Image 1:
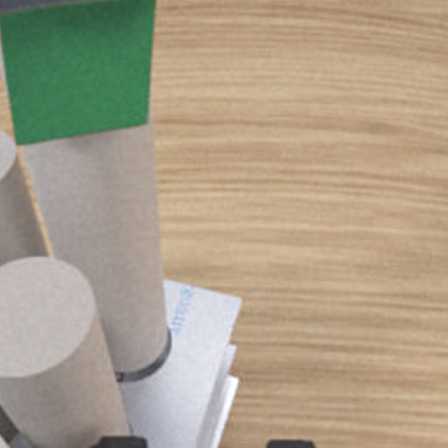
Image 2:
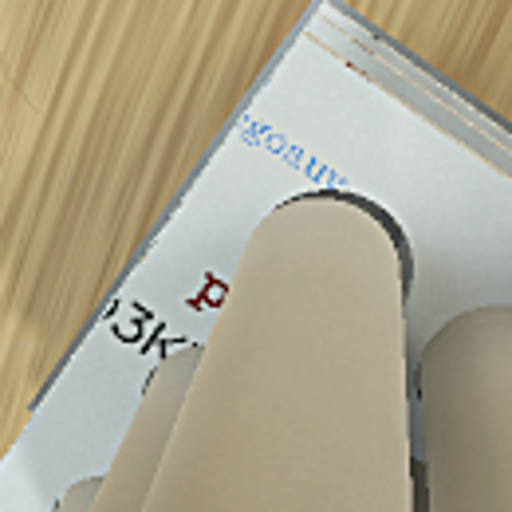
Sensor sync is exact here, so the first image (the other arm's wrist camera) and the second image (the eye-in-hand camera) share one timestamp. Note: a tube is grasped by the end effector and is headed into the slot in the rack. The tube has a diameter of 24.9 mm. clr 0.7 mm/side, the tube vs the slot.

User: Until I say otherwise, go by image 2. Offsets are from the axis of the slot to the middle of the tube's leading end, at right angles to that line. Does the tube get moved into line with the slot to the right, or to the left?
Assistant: right
